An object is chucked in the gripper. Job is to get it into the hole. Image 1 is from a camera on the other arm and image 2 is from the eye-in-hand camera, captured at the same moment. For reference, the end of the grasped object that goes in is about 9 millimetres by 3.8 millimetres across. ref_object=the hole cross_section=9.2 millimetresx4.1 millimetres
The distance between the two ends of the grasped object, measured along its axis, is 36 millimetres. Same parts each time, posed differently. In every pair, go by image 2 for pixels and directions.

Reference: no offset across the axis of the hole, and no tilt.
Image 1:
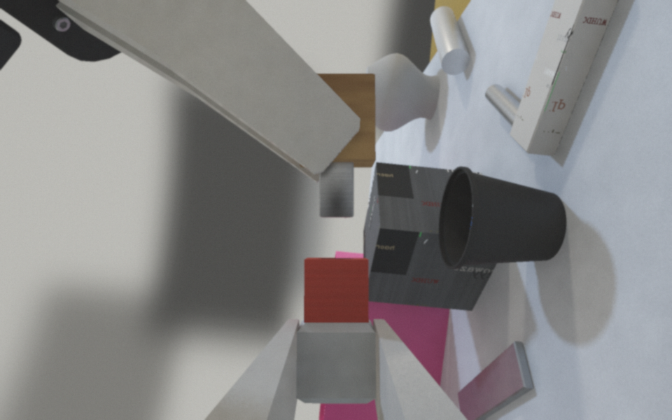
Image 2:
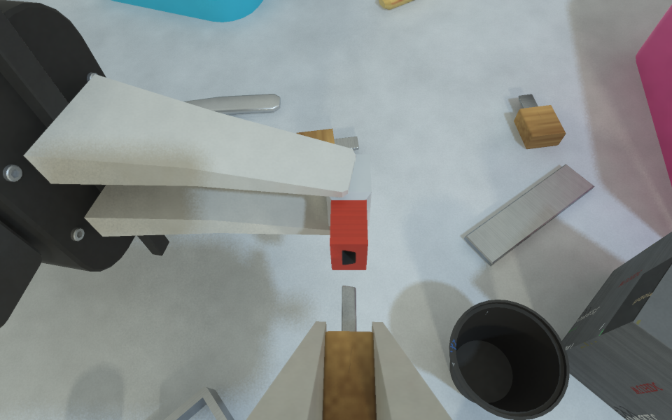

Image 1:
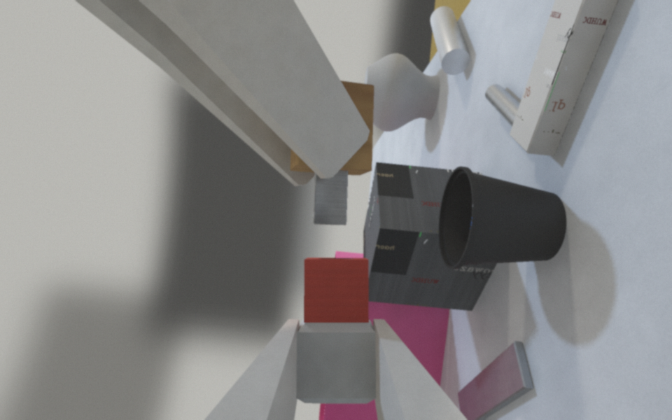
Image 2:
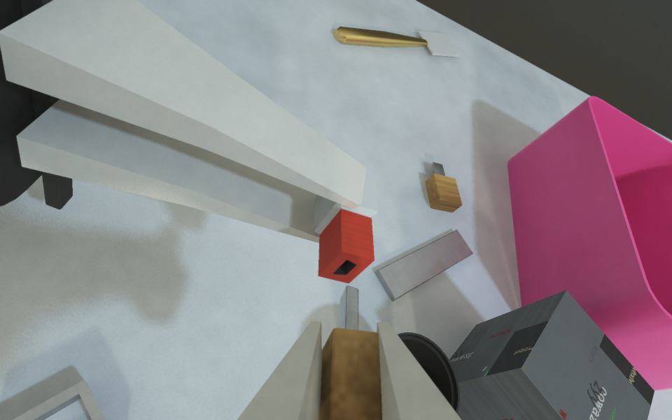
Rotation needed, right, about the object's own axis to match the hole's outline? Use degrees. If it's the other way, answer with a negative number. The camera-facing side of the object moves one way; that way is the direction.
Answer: 15

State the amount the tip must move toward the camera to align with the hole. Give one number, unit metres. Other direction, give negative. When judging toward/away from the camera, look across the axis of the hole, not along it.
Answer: -0.0018

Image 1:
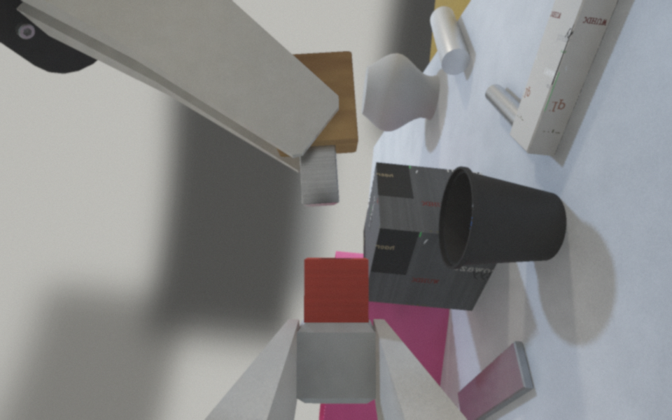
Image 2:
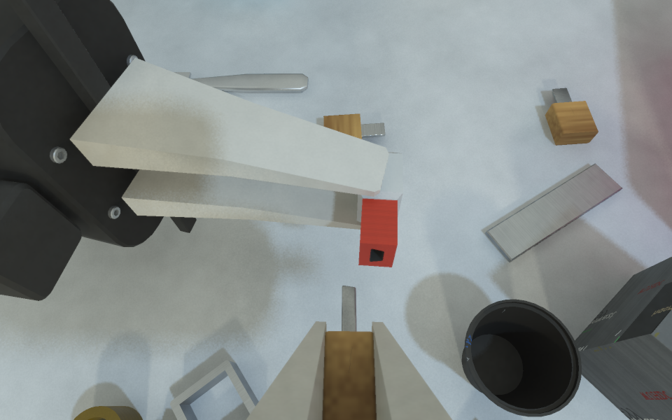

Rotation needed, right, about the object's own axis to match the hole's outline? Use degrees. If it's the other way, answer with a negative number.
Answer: 0

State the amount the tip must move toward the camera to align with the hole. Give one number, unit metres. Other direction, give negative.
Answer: -0.0039
